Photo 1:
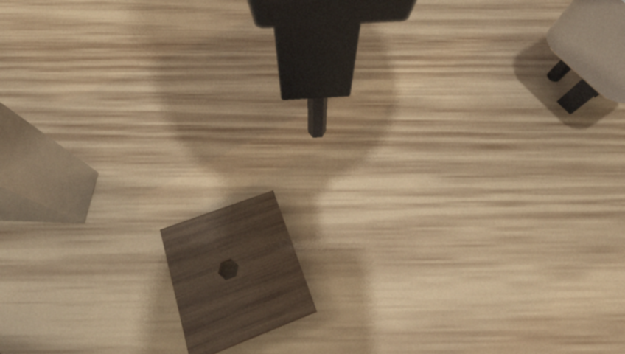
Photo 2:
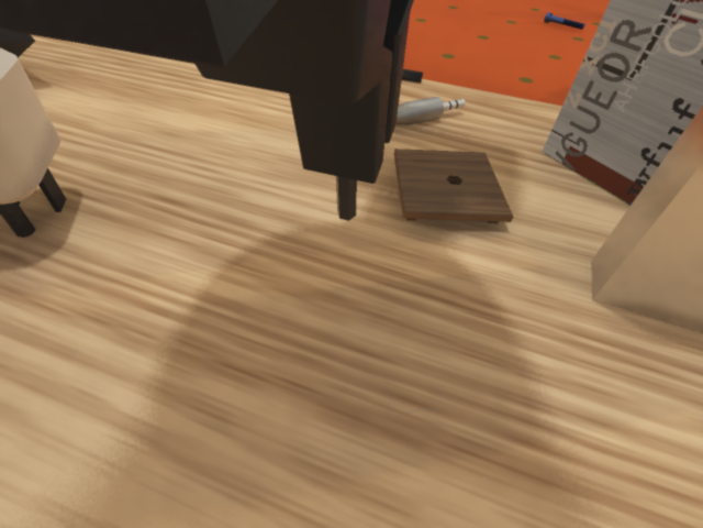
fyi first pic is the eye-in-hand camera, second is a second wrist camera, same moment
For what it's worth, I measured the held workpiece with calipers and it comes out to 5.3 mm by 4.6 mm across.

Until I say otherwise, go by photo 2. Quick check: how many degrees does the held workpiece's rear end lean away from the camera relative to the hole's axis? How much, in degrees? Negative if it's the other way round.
-11
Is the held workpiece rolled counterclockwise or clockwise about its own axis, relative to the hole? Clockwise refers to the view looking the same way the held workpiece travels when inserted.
clockwise
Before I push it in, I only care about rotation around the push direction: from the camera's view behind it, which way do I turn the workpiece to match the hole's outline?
Counterclockwise
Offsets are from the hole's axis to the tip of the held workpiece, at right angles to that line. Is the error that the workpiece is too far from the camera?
No
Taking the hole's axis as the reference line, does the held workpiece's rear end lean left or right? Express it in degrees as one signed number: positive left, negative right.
1
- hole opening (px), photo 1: [228, 269]
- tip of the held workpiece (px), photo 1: [316, 132]
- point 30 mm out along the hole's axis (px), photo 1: [196, 248]
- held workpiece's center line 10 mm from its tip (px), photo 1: [317, 108]
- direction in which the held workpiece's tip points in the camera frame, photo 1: [0.00, 0.54, 0.84]
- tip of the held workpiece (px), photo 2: [346, 214]
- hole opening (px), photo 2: [454, 180]
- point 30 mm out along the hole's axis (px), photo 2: [481, 88]
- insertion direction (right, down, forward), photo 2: [-0.05, 0.68, 0.73]
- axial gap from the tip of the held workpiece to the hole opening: 6.5 mm
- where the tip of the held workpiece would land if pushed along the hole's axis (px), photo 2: [345, 232]
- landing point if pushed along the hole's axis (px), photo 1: [316, 142]
